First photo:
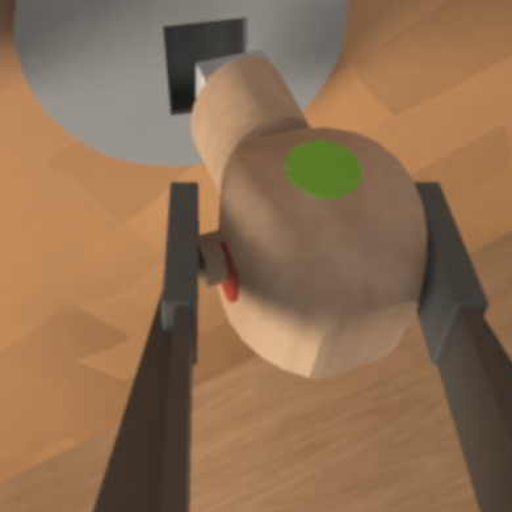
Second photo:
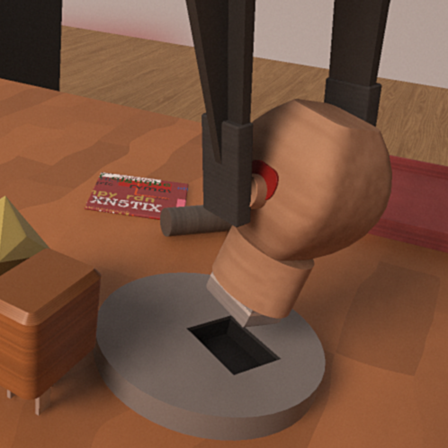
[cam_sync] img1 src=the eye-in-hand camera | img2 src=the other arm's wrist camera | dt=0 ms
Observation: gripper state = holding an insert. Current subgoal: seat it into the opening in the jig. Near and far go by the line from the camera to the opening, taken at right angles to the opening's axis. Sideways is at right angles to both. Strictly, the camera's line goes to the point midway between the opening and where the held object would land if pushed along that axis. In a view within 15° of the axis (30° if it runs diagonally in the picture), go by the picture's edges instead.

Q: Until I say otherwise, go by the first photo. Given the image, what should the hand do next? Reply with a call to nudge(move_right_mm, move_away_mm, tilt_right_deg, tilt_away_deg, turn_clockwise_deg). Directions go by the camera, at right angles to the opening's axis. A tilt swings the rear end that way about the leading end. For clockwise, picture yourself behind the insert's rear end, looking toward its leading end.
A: nudge(-3.1, 2.1, -9, -7, -2)
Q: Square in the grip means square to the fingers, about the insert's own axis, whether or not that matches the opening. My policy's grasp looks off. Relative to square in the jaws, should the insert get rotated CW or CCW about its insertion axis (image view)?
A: CCW
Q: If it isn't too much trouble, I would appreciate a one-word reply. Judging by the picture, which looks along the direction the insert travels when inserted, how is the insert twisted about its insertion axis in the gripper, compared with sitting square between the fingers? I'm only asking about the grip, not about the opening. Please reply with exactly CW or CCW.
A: CW
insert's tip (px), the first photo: [226, 92]
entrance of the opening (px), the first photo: [207, 69]
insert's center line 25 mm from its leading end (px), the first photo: [263, 160]
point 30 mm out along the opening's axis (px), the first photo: [226, 140]
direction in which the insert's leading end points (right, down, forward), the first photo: [-0.33, -0.74, 0.58]
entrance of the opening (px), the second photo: [232, 343]
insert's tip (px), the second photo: [240, 305]
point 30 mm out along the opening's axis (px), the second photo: [248, 276]
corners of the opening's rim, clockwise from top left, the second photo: [189, 329], [230, 316], [277, 358], [234, 373]
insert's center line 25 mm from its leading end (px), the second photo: [269, 249]
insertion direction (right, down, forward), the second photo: [-0.05, 0.84, 0.53]
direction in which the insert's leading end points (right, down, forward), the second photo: [-0.25, 0.82, 0.52]
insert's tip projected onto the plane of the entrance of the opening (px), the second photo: [233, 337]
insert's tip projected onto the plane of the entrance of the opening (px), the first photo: [216, 59]
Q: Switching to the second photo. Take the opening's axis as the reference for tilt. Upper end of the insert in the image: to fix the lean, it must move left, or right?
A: left
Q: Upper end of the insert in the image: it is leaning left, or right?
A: right
